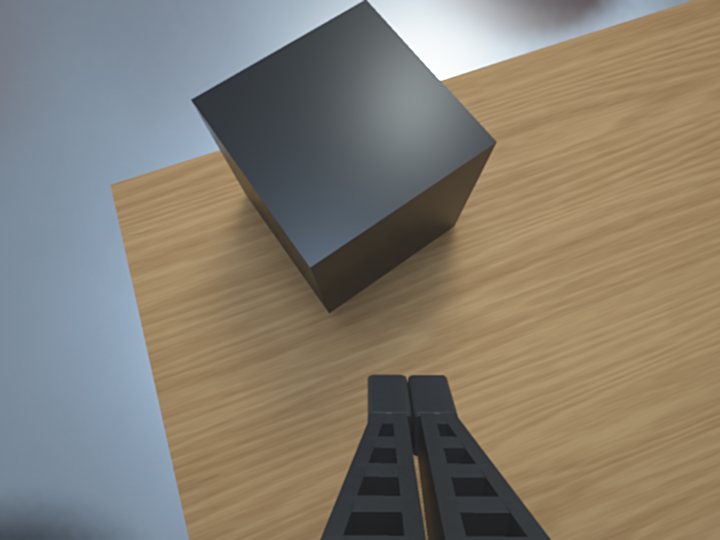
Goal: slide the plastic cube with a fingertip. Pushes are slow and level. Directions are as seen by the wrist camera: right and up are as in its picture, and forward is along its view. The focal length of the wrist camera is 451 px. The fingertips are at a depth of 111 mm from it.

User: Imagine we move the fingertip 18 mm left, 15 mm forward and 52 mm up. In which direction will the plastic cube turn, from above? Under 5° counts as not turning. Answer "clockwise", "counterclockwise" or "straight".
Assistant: clockwise
